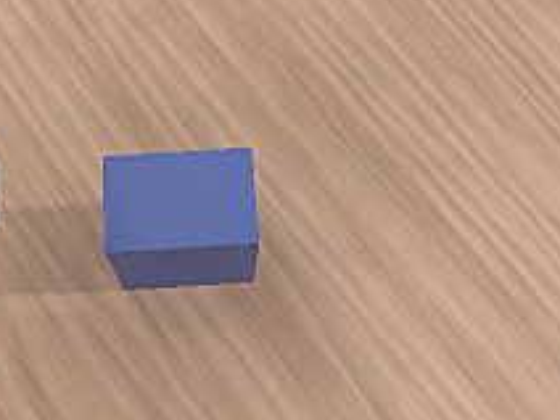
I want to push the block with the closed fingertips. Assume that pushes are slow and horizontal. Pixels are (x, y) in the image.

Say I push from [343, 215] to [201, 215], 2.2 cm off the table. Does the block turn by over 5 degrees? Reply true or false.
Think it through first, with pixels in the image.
In the image, it goes mostly left.
The center of mass is at [183, 223]. Projected to the push's height, it's at [182, 215].
The push's line passes through the center of mass.
Pushing left, through the center of mass, slides it with almost no turn.
Answer: false
